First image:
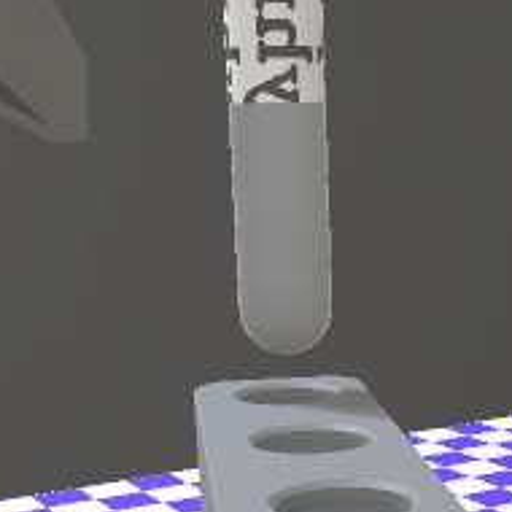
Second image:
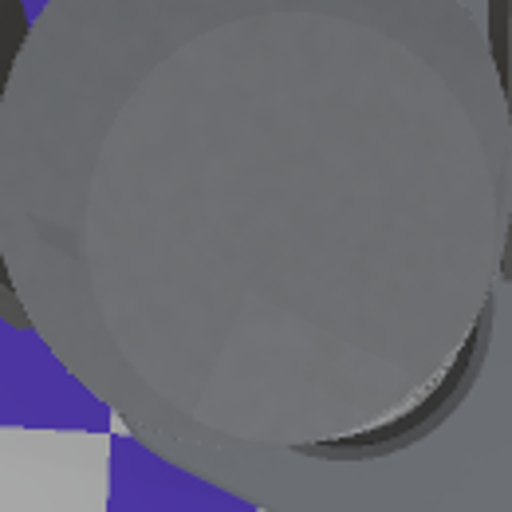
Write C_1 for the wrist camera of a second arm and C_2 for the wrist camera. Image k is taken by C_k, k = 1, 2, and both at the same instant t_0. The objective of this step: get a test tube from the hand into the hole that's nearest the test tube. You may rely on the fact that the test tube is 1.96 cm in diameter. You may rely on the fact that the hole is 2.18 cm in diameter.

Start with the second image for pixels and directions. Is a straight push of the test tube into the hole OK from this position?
Yes. It's lined up and straight, so guide it straight in.
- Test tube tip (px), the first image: (287, 352)
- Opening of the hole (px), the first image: (289, 393)
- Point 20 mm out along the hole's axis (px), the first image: (285, 300)
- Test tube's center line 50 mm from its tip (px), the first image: (277, 108)
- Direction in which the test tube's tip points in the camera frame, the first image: [0.02, 0.96, 0.29]
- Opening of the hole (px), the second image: (347, 311)
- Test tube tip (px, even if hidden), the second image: (343, 305)
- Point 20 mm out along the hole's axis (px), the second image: (338, 299)
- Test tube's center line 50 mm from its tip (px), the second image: (314, 266)
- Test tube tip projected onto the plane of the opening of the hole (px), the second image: (347, 310)
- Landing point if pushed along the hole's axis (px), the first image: (289, 393)
